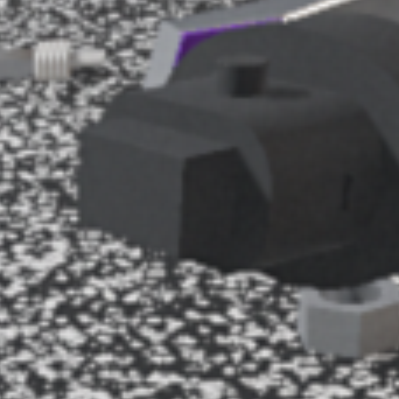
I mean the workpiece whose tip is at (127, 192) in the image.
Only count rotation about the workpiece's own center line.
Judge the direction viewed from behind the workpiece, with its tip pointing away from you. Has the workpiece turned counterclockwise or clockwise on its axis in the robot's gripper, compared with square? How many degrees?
Clockwise, 18°
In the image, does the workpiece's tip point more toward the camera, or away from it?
Toward
